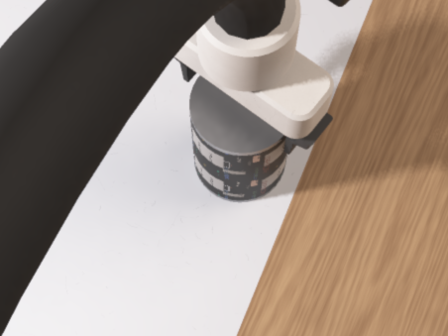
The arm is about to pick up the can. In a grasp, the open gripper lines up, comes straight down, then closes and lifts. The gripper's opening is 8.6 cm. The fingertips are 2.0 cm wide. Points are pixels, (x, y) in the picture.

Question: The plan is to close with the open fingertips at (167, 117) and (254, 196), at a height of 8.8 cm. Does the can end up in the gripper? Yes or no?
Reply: No
